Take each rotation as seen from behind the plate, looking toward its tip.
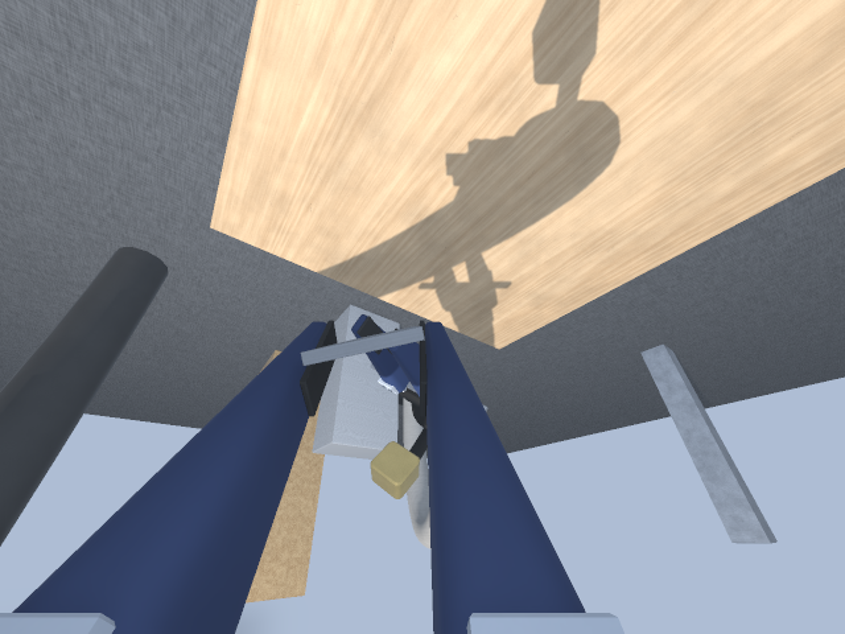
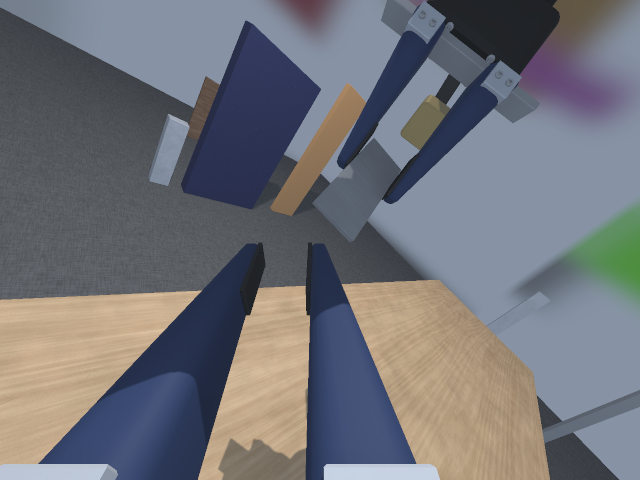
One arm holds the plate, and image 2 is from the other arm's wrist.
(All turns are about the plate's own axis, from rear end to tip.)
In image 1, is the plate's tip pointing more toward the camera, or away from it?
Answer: away

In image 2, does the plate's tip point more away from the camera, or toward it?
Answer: toward

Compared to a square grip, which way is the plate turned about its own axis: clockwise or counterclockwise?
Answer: counterclockwise
